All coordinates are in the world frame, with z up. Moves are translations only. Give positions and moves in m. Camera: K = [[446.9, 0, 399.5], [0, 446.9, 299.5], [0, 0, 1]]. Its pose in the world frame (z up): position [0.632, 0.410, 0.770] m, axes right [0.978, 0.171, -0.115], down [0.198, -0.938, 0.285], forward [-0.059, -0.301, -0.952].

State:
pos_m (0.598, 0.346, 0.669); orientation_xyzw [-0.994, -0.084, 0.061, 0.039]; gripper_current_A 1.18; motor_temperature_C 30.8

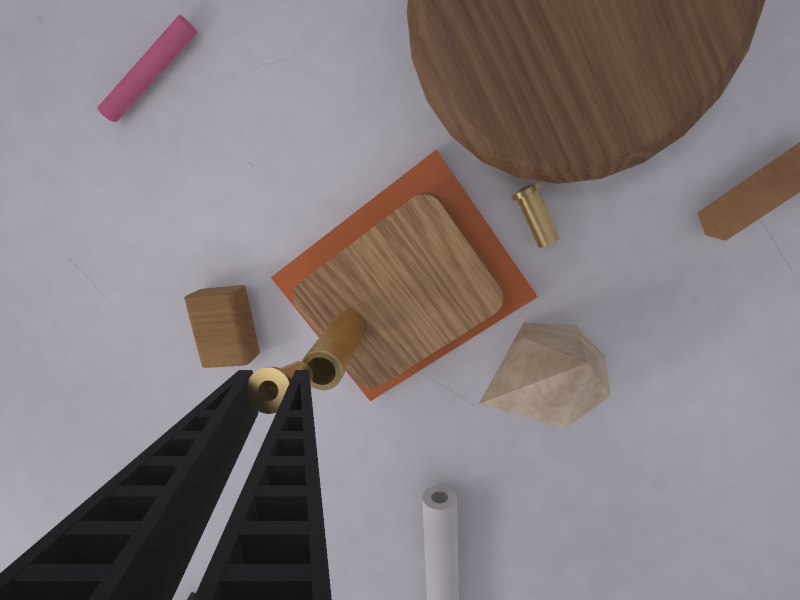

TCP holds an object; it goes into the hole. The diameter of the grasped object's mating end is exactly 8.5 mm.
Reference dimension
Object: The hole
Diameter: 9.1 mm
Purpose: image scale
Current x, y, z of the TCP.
(0.598, 0.346, 0.669)
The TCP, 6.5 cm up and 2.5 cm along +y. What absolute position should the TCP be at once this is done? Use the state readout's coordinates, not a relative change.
(0.598, 0.371, 0.734)
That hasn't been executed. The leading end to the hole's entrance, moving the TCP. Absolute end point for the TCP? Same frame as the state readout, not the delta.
(0.604, 0.348, 0.667)
